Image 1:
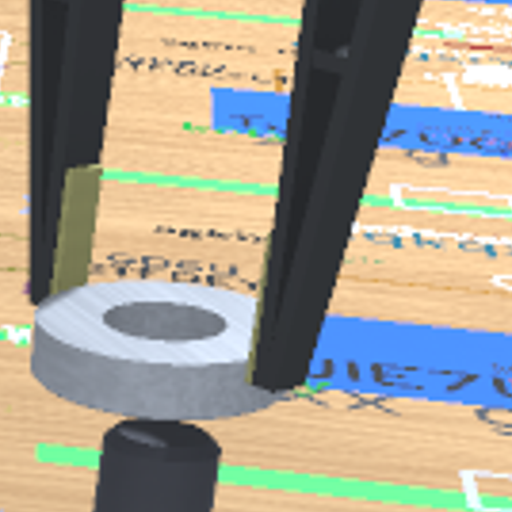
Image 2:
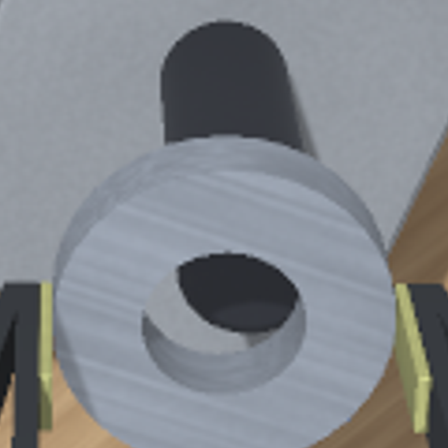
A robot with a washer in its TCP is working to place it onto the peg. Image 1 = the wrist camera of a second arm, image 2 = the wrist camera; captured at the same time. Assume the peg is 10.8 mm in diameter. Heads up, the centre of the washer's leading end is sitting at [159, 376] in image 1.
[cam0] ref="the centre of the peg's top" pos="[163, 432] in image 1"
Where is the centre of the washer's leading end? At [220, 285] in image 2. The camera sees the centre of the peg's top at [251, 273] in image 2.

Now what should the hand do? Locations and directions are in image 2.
Swing the washer's tail end 4° toward the viewer, pivoting on its leading end. Move the washer 2.3 mm to the right and 1.6 mm away from the viewer. Then push it straight on.
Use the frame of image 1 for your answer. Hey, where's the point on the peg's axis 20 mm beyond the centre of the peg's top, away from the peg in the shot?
[193, 224]
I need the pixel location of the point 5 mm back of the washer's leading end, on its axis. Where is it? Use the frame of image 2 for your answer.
[223, 321]
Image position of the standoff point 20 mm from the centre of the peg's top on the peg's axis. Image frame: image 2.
[271, 405]
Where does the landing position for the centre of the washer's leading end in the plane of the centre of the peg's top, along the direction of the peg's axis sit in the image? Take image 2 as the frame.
[217, 257]
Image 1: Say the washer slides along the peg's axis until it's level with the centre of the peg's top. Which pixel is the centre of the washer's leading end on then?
[152, 422]
